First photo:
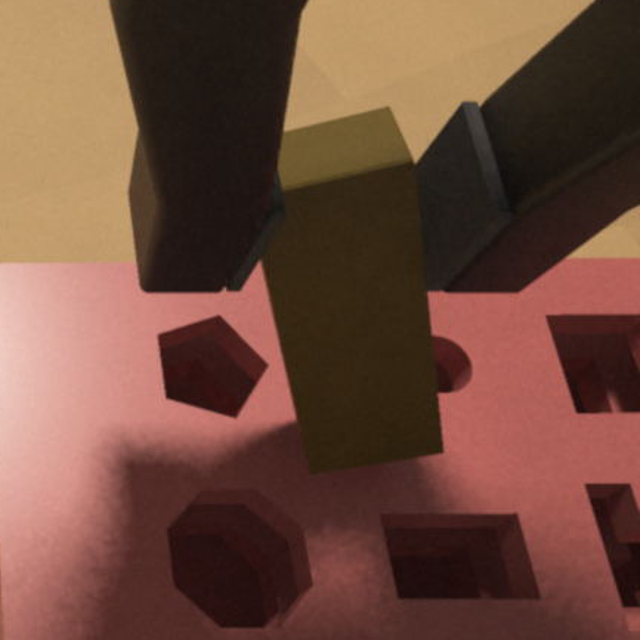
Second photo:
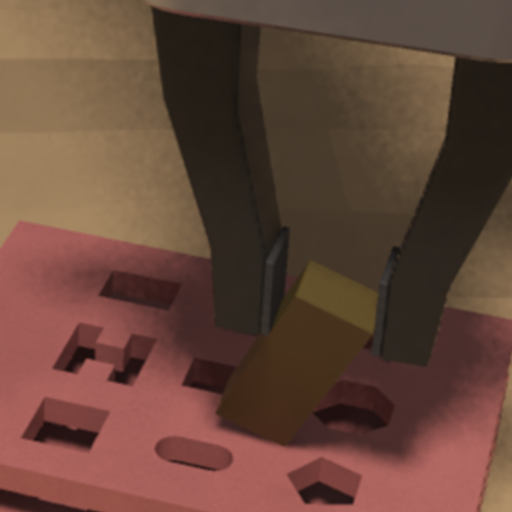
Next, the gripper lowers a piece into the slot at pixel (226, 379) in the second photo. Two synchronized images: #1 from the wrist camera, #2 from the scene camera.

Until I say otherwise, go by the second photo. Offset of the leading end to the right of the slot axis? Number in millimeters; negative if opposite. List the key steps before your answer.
Leading end at (256, 413), slot at (226, 379)
Gap along the axis ≈ 4.4 mm
Pushed straight in, it lands at (254, 429)
Its miss has a component of 32.1 px to the right
Scale that way ≈ 4.42 px/mm
Offset = 32.1 / 4.42 = 7.3 mm
Answer: 7.3
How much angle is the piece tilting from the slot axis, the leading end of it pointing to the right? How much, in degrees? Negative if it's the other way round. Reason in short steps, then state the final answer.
Leading end at (256, 413)
50 mm back along its center line: (336, 302)
If it were straight, that would be at (274, 223)
The difference has a component of 67.7 px to the right
At about 4.95 px/mm, that's 67.7 / 4.95 = 13.7 mm
Its back end leans asin(13.7 / 50) = 16° that way, so its leading end points to the left
Answer: -16
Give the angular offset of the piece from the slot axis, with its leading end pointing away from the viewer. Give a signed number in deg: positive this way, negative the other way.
23
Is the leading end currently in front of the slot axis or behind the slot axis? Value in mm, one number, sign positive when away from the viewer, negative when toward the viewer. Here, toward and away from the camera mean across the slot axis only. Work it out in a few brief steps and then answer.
The second photo: leading end at (256, 413), slot at (226, 379)
The first photo: leading end at (367, 436), slot at (458, 555)
Let g be the gap along the axis, d the offset away from the second photo's camera, and s the offset to the right in the second photo
s ≈ 7.3 mm
In the second photo it looks -6.9 mm out along the axis: 0.8 g + 0.61 d - 0.01 s = -6.9
In the first photo it looks -18.4 mm across the axis (down is positive): 0.96 d - 0.29 s = -18.4
Solving: g = 4.4 mm, d = -17.0 mm
Answer: -17.0
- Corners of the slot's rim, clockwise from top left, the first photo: (379, 513), (517, 513), (541, 599), (398, 599)
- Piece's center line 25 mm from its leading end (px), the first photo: (347, 316)
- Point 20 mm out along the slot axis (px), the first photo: (528, 512)
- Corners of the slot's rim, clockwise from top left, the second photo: (194, 357), (272, 374), (260, 402), (180, 385)
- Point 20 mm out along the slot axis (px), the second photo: (232, 308)
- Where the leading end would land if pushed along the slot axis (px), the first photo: (356, 447)
